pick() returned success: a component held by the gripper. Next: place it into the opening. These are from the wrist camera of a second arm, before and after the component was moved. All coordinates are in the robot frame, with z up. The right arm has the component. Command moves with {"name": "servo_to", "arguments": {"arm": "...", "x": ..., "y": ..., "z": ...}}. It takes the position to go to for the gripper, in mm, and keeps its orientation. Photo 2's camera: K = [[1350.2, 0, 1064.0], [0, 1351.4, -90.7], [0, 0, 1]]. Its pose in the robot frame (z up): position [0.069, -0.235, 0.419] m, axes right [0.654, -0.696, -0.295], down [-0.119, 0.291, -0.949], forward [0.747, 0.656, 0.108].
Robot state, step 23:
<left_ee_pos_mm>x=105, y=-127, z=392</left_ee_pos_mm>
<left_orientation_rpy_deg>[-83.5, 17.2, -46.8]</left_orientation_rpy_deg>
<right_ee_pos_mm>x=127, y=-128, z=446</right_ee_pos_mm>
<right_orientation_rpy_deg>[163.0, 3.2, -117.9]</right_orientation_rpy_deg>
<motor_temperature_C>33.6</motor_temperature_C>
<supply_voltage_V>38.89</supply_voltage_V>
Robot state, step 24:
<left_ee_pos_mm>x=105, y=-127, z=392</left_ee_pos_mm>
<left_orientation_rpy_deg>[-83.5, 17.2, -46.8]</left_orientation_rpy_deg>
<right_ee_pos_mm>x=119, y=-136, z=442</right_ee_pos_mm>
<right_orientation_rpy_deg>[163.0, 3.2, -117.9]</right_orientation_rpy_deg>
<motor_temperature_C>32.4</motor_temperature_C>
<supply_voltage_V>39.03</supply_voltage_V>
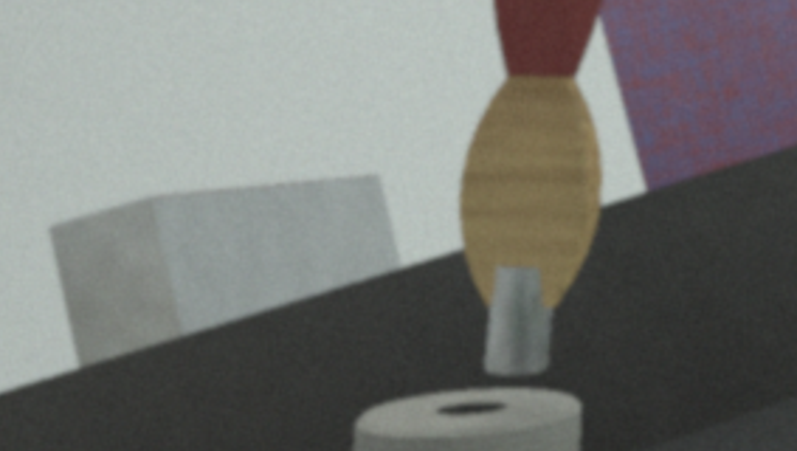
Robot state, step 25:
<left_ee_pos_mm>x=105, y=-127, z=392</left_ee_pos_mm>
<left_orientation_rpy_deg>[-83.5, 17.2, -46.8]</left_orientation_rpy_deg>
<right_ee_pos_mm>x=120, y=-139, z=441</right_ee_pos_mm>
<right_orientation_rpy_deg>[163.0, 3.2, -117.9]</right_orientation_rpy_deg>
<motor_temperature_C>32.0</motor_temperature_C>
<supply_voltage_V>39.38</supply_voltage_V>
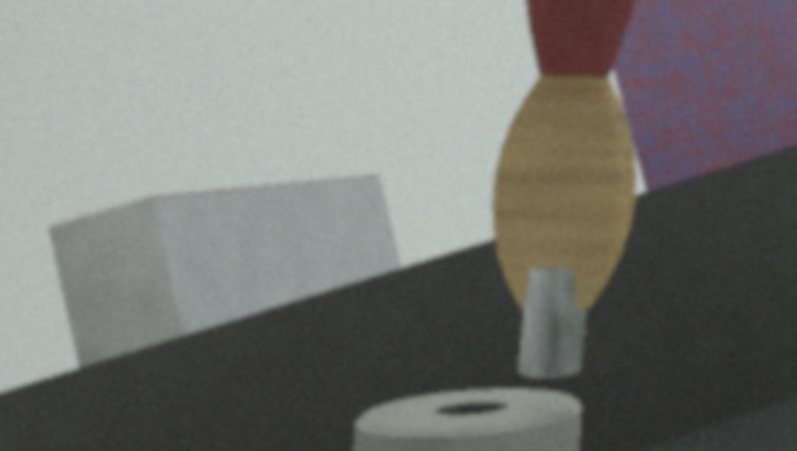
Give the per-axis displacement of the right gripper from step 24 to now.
x=1, y=-3, z=-1
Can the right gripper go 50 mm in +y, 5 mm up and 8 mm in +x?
{"name": "servo_to", "arguments": {"arm": "right", "x": 128, "y": -89, "z": 446}}
